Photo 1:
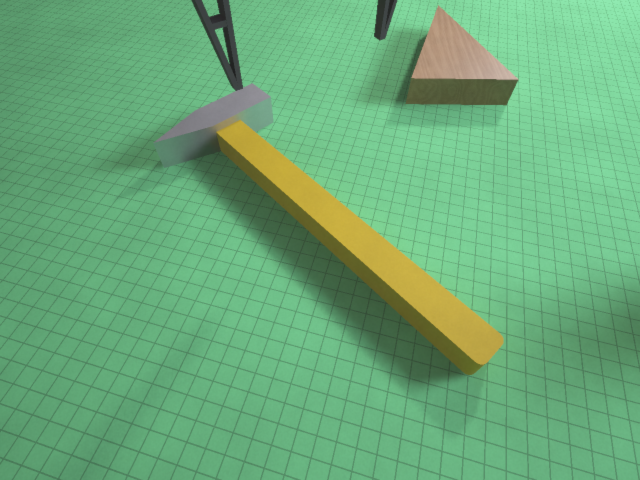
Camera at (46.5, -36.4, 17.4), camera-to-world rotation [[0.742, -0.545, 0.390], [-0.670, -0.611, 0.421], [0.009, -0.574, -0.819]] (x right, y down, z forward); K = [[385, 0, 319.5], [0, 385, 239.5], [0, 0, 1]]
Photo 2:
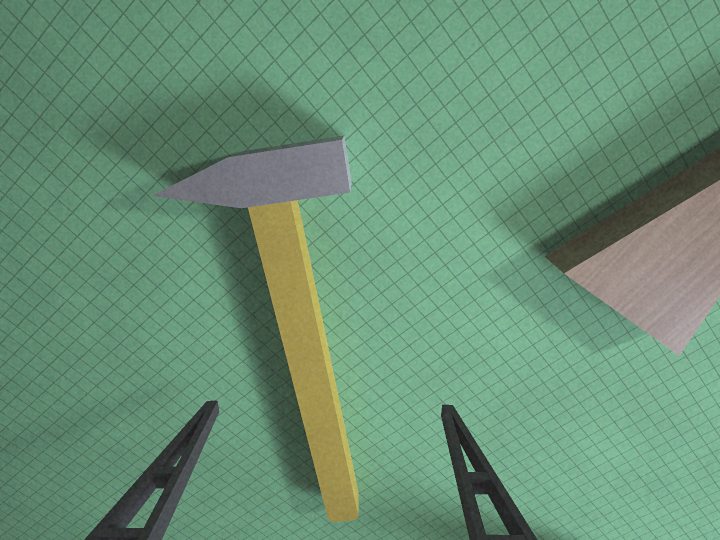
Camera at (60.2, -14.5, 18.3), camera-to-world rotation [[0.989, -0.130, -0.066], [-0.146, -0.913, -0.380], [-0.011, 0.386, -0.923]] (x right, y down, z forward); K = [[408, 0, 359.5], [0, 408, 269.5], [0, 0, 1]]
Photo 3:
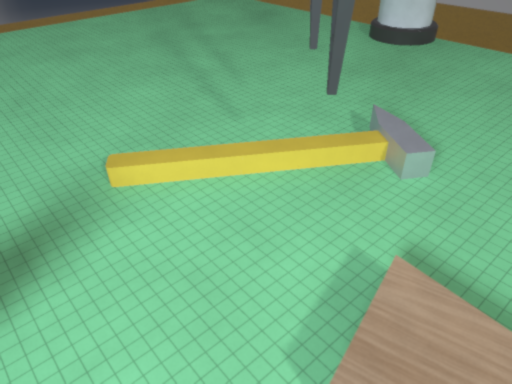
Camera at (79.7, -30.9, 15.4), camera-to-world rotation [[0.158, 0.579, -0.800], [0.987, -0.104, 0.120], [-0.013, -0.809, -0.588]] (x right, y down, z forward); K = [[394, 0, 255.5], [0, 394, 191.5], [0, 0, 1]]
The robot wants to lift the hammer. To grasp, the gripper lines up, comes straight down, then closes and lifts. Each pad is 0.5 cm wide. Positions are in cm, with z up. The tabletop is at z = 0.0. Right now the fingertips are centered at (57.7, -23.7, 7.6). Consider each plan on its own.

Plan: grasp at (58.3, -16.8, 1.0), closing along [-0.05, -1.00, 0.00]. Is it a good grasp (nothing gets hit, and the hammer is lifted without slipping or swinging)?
Yes

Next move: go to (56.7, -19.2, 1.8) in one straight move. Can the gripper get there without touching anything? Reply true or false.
true

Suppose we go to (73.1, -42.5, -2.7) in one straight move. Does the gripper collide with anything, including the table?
Yes

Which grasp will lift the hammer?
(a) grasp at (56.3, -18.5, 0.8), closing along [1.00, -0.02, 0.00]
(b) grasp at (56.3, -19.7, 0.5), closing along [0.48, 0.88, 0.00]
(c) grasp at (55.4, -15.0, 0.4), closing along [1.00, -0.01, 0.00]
(a)

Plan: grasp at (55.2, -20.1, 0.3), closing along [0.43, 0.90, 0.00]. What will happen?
A finger hits the hammer on the way in.

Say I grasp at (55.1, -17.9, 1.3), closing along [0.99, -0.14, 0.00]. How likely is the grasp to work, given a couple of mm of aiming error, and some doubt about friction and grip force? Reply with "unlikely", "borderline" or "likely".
borderline

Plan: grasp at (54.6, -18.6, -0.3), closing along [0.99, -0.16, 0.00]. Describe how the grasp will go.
A finger hits the table on the way in.
